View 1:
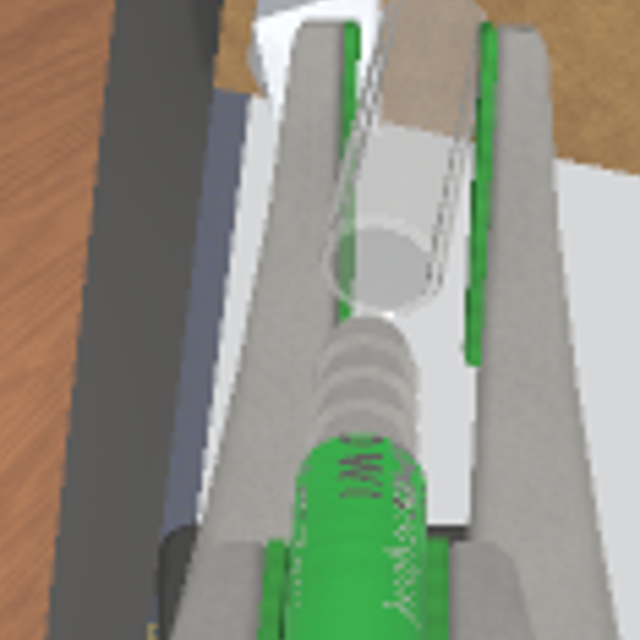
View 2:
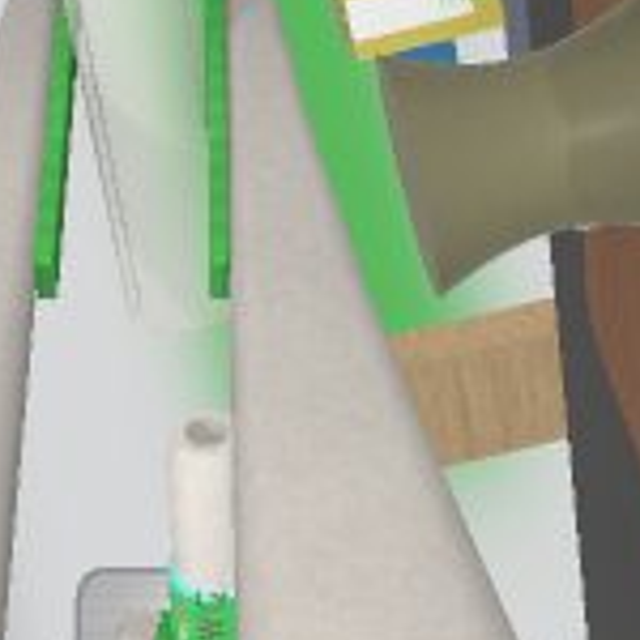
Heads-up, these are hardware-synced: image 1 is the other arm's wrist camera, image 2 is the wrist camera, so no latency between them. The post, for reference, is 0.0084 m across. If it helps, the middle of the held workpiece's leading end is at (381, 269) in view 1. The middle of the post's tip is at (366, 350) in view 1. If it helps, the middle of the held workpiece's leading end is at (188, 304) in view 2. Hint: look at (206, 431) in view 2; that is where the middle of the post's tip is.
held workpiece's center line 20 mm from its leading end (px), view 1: (411, 133)
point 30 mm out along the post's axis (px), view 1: (373, 165)
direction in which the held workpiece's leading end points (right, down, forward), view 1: [-0.13, 0.75, -0.65]
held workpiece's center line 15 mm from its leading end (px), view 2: (159, 152)
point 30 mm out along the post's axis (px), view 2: (192, 167)
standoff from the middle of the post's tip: 17.5 mm
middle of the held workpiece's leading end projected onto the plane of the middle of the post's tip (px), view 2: (196, 453)
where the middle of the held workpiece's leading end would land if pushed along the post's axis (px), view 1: (377, 384)

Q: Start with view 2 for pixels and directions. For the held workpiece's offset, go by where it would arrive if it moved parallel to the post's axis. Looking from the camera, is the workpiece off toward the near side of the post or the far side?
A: Near side

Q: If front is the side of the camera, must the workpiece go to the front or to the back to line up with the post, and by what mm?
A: To the back, 3.1 mm.

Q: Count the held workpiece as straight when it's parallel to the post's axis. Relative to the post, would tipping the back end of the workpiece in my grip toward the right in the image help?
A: Yes

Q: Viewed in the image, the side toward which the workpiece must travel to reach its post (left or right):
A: Right

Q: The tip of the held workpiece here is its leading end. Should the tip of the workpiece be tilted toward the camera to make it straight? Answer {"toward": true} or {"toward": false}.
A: {"toward": false}

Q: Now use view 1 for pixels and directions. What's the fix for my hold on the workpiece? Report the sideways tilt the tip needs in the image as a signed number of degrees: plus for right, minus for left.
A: 7°

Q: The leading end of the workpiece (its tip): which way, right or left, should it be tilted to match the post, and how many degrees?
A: Right, 7°
